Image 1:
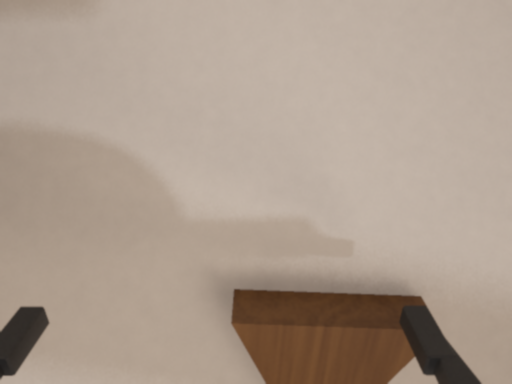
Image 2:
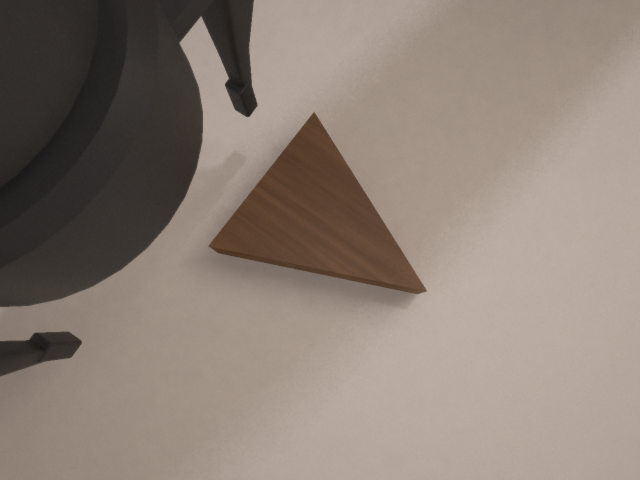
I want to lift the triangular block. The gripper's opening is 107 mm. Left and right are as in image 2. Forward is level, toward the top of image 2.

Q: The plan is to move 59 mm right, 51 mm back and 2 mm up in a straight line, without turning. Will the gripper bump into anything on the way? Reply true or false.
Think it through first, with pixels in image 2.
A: Path of the gripper's tip: (163, 219) to (311, 354)
Height above the table: 30 mm to 32 mm
Nothing is in the way.
Answer: false
